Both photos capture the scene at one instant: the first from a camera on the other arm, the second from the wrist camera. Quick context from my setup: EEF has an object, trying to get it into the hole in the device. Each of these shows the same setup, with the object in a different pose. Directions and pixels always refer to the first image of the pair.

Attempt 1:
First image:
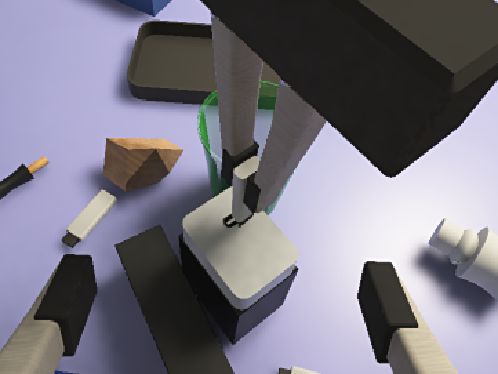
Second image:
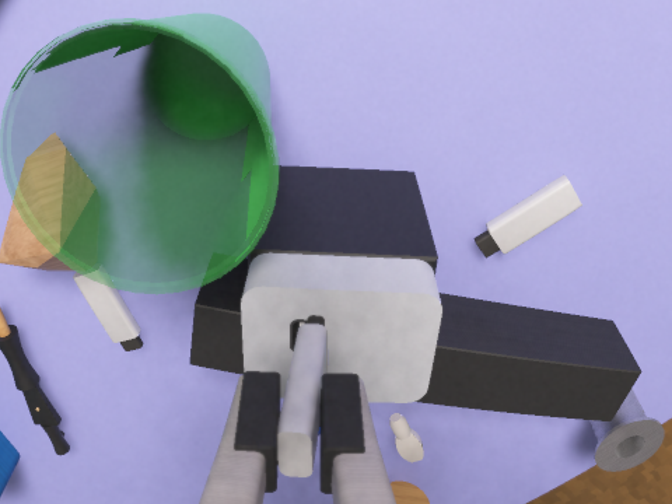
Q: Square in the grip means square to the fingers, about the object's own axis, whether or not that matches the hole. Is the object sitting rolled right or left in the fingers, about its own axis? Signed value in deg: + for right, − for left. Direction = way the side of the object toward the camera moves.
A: 3

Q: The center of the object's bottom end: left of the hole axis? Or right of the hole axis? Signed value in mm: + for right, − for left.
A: 6.1

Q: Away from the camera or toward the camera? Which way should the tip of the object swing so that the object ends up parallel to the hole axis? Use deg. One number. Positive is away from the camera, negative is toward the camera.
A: 3

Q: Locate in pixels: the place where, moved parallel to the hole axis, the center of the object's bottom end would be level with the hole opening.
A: (244, 220)

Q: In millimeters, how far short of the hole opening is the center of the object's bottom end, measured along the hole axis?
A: 2.2 mm

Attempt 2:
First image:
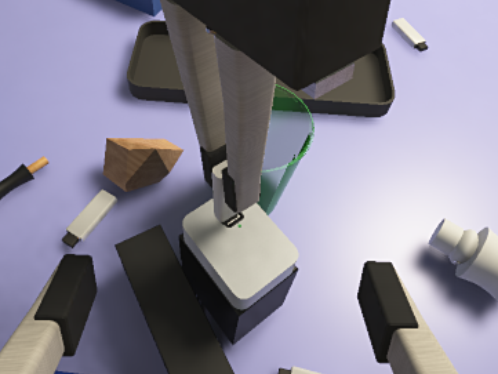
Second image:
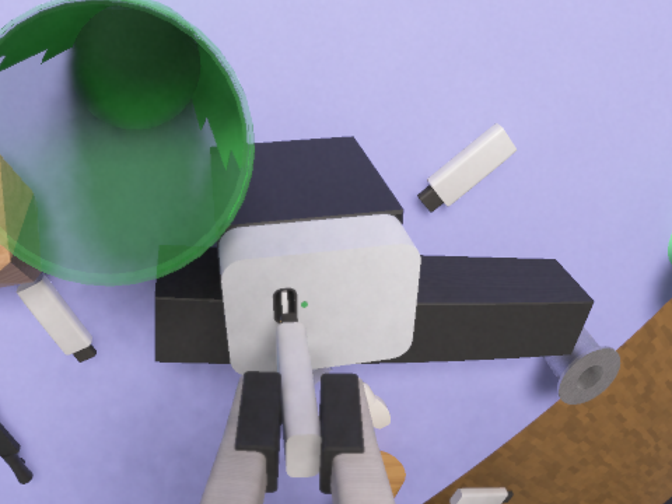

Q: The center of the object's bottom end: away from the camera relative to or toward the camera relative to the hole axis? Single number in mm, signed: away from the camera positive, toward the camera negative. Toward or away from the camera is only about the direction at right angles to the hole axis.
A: -2.5

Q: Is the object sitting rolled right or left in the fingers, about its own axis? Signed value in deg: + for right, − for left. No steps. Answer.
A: 0

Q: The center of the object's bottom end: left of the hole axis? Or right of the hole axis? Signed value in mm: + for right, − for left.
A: -2.5

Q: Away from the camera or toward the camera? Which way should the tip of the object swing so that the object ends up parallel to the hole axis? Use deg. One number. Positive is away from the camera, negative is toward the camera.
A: 3

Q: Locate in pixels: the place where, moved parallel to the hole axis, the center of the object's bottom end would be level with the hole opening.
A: (228, 222)

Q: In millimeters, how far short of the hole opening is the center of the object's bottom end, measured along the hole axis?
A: 5.1 mm

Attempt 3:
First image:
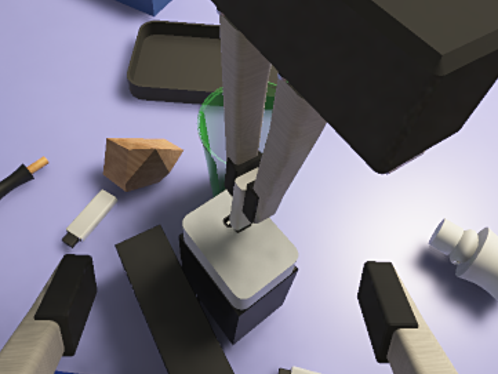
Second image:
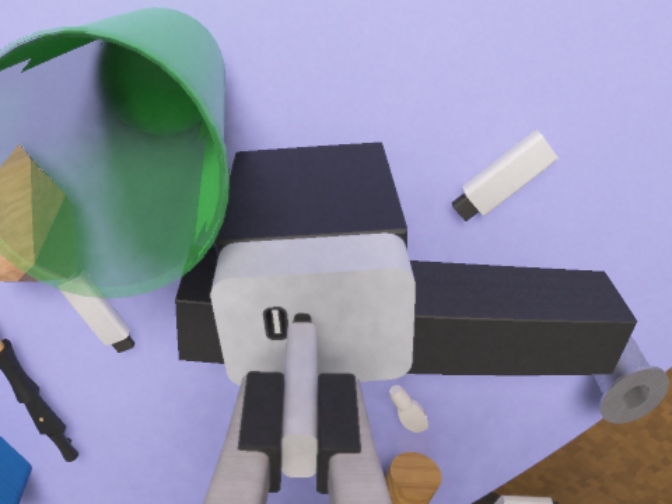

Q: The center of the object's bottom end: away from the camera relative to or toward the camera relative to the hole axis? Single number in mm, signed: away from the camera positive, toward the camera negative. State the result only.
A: -5.0

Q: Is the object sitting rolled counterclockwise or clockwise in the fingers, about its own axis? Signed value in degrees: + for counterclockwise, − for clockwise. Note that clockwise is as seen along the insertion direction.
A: 0

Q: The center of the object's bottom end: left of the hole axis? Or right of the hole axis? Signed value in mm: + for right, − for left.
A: 5.5

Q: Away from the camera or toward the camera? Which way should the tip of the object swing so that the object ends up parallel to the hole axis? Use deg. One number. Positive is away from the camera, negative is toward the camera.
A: 2

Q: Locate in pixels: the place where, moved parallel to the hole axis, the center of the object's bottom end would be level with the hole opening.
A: (242, 228)

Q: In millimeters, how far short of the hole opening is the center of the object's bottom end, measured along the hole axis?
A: 2.6 mm
